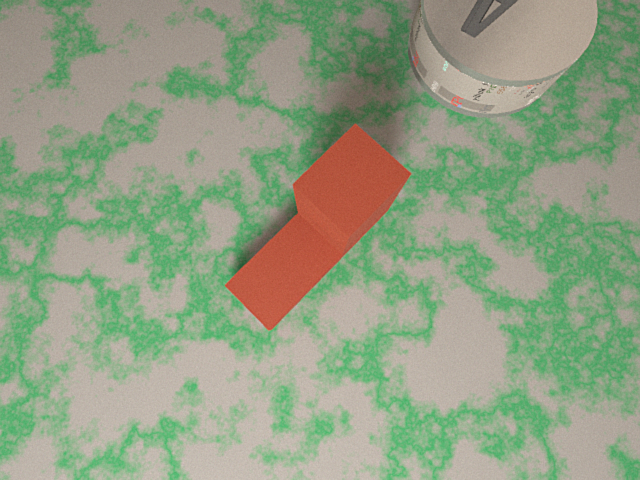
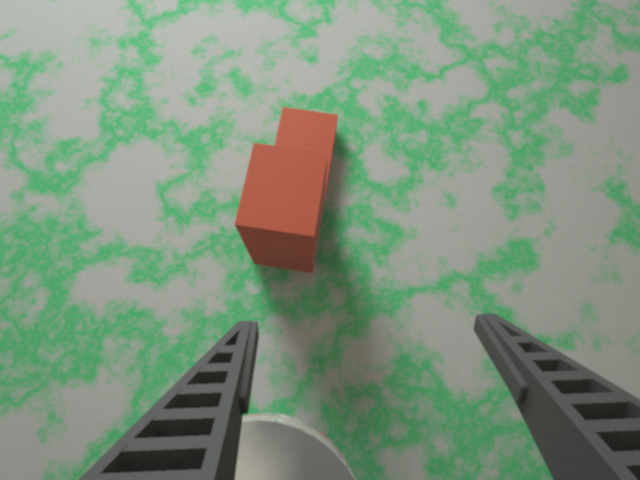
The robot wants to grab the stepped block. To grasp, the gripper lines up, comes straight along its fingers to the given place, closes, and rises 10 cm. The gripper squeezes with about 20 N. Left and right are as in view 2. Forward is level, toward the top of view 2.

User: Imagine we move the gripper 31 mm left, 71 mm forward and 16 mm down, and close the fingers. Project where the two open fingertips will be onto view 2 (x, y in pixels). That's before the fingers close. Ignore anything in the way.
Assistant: (189, 138) and (354, 135)

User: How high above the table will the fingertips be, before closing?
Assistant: 67 mm

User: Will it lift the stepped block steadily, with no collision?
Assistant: No.

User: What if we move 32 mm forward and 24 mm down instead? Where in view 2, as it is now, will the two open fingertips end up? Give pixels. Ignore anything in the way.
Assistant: (270, 245) and (438, 241)

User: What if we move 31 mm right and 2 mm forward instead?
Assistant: (369, 321) and (580, 314)

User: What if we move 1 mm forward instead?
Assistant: (258, 326) and (473, 319)

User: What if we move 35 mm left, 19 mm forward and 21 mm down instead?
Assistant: (166, 278) and (344, 273)

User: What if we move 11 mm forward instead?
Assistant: (260, 289) and (469, 283)

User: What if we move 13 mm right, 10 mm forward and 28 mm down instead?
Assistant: (305, 308) and (476, 303)

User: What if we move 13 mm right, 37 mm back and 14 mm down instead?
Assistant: (303, 467) and (515, 458)
